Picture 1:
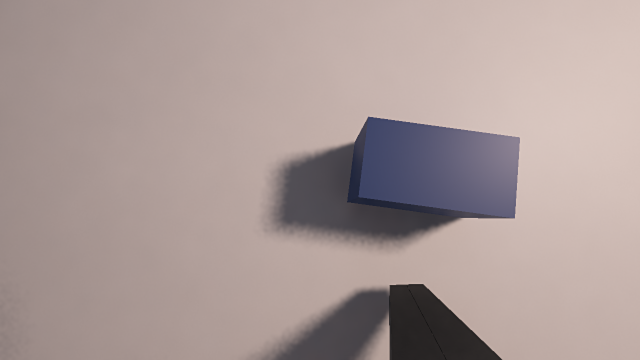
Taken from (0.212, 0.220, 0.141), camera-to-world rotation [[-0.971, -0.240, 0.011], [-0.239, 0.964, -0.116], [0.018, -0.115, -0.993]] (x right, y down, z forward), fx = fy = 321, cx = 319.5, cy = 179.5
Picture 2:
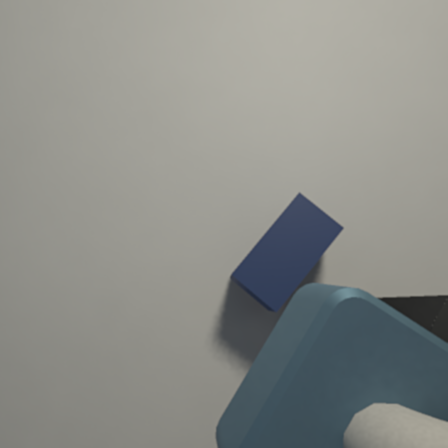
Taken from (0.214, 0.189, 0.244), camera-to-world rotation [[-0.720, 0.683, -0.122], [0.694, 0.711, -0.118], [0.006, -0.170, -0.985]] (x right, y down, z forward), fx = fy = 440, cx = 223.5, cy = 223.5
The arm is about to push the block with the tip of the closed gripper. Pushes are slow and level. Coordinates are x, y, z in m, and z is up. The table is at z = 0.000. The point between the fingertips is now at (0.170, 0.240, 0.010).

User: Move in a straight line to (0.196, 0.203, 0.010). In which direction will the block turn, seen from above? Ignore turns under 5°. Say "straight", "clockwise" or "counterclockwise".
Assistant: clockwise
